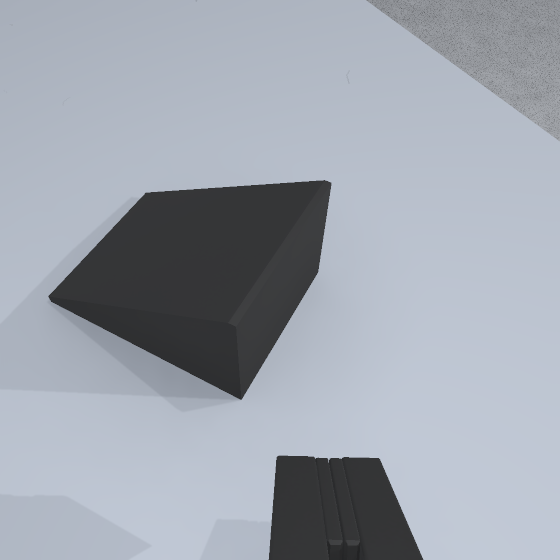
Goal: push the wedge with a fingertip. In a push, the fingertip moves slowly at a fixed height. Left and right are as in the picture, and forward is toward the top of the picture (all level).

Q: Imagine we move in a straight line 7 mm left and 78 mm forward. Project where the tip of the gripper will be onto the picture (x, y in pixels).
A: [288, 200]

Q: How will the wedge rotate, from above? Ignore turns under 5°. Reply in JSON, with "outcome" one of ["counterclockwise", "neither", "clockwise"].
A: {"outcome": "counterclockwise"}
